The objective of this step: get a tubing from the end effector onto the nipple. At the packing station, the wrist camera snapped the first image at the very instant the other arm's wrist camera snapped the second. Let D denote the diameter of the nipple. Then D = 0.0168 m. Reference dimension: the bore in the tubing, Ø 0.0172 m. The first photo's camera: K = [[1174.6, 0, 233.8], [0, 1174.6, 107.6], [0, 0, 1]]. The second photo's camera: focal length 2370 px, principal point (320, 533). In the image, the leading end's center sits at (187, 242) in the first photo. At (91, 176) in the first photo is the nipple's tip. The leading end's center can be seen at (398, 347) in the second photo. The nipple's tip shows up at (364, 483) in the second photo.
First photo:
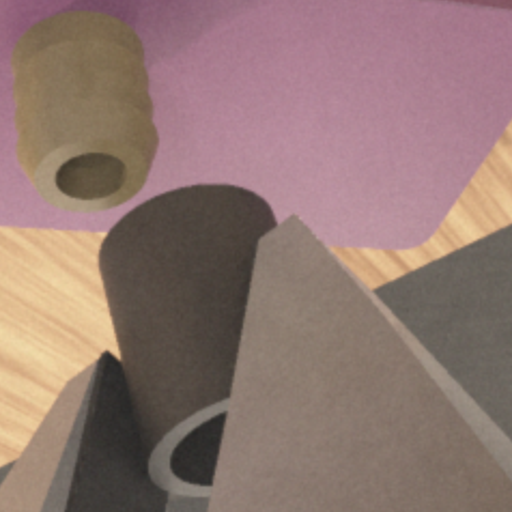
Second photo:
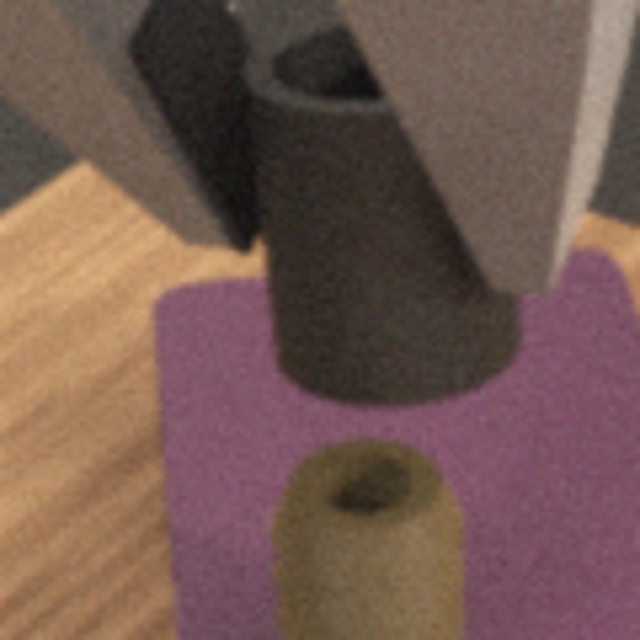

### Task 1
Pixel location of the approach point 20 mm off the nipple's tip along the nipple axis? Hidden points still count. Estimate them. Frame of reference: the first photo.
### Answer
(108, 323)

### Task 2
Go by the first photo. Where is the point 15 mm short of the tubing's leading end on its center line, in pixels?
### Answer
(220, 349)

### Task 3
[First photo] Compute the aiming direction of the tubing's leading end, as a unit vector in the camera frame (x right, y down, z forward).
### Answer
[-0.27, -0.71, 0.65]

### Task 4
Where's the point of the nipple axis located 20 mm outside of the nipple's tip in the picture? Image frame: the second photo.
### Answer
(356, 283)

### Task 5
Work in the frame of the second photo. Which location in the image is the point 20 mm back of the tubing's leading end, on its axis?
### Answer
(381, 135)

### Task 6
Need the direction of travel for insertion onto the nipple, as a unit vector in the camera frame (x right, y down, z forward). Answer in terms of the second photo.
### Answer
[0.05, 0.78, 0.62]

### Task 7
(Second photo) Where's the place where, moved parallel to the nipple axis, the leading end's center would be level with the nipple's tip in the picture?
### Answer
(399, 397)

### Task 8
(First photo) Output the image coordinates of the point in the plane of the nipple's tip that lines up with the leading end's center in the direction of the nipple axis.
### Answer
(181, 207)

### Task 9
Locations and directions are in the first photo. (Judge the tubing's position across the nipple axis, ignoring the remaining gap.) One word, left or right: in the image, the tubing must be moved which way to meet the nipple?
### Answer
left

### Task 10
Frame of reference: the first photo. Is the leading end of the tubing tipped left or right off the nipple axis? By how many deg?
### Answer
left, 6°

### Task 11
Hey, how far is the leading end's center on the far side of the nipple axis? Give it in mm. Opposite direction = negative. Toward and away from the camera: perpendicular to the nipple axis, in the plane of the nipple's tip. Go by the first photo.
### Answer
8.3

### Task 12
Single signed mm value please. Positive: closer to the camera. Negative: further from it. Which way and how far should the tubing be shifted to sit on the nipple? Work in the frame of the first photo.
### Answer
8.3
